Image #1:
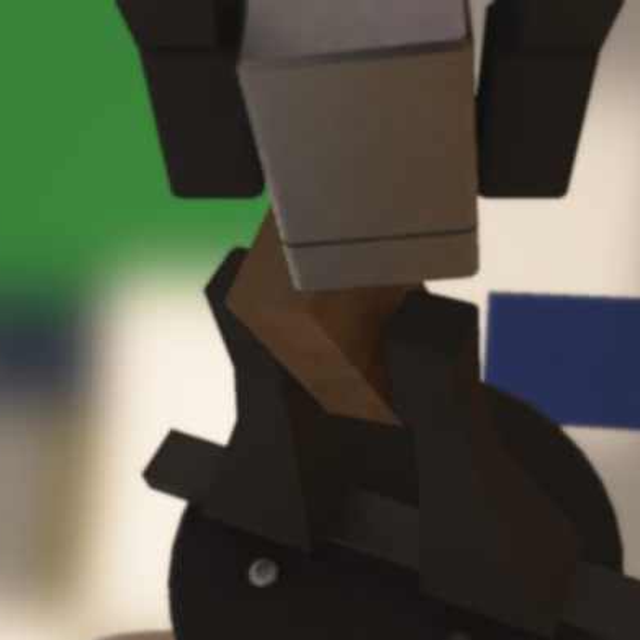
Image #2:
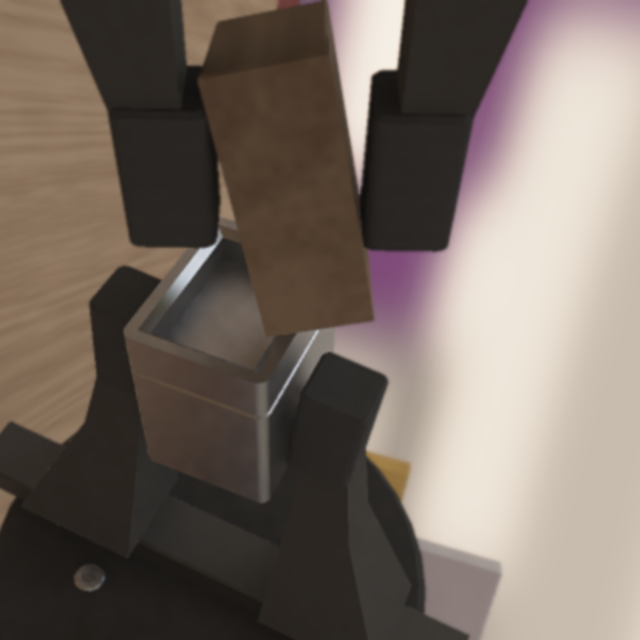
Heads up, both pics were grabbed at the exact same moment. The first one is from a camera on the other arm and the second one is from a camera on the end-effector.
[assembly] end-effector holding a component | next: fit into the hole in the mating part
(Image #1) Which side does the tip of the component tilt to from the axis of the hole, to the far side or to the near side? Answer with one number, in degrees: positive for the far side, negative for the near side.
-4
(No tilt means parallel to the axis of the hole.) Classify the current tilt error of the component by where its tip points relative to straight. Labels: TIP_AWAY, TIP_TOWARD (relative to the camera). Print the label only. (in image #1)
TIP_TOWARD
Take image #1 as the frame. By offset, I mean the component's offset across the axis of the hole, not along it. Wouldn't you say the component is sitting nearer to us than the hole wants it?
No
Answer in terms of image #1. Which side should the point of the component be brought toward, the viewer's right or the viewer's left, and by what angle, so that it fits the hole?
The viewer's right, 17°
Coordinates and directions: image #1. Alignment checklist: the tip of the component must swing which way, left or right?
right
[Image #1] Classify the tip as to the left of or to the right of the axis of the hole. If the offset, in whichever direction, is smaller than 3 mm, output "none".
left
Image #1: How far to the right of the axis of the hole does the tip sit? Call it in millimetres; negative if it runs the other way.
-10.0
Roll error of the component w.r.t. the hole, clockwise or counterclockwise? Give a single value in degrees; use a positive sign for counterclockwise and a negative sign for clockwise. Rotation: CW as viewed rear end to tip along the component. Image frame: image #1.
24
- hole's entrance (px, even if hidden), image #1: (384, 202)
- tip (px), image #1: (293, 242)
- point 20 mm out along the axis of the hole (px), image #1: (401, 331)
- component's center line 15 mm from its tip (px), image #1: (350, 317)
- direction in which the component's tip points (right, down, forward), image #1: [-0.38, -0.45, -0.81]
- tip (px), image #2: (320, 288)
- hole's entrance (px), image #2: (236, 293)
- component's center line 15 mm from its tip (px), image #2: (293, 158)
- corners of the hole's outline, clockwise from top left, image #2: (222, 231), (318, 261), (253, 363), (148, 327)
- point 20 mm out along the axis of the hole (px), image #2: (229, 143)
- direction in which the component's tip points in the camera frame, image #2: [0.19, 0.78, 0.60]
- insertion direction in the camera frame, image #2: [-0.02, 0.64, 0.77]
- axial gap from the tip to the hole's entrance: 4.6 mm
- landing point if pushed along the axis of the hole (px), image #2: (318, 318)
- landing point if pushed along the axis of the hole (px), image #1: (284, 209)
